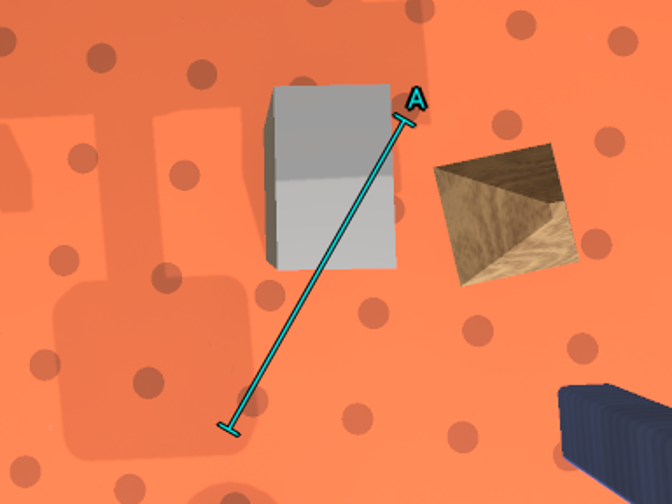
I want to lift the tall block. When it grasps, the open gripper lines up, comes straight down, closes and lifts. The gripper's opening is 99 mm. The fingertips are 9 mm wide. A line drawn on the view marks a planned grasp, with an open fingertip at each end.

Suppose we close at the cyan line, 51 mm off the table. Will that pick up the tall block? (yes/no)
no
